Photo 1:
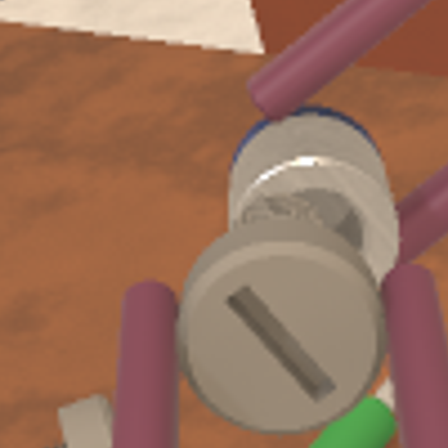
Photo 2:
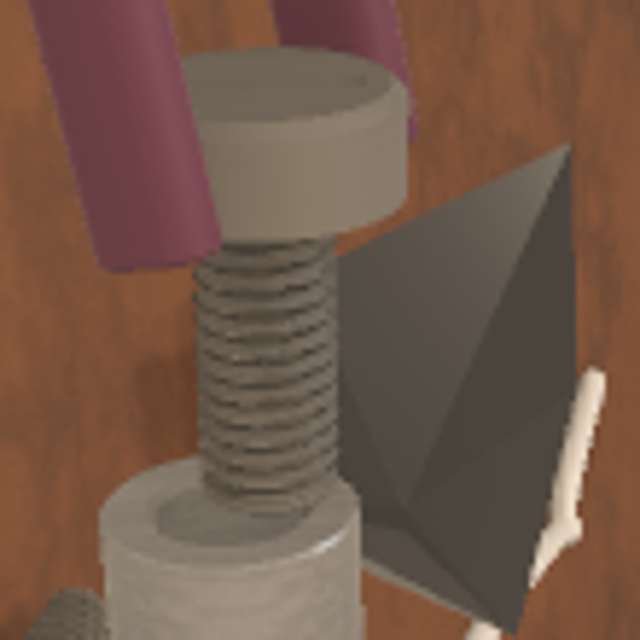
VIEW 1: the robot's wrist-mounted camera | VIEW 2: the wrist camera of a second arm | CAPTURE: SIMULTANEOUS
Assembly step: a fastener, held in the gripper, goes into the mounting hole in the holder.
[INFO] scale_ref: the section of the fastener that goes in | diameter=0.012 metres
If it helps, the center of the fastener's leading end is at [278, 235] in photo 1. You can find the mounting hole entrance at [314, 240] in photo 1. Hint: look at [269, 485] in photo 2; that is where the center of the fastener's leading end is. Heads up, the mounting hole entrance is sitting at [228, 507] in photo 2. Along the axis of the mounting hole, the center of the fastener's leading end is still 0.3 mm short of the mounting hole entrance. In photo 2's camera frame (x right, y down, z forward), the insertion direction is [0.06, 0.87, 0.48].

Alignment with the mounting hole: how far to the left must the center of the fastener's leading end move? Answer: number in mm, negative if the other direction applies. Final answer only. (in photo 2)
3.5
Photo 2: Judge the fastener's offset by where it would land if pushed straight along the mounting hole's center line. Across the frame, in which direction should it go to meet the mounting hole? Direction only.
left
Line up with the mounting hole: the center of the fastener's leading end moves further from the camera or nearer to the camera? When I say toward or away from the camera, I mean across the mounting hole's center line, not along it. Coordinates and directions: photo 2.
nearer
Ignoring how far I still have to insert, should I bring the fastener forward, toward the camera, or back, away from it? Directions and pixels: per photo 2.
I should bring it forward.
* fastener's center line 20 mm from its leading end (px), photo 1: [280, 293]
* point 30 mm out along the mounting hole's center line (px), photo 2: [207, 160]
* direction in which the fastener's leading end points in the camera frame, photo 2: [0.03, 0.88, 0.48]
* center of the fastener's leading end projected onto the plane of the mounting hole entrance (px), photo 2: [269, 488]
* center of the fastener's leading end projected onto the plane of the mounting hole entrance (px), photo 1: [278, 234]
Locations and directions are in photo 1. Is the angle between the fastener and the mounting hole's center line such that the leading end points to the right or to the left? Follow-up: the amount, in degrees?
1° right
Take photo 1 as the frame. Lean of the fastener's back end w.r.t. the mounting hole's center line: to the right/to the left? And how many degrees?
1° left
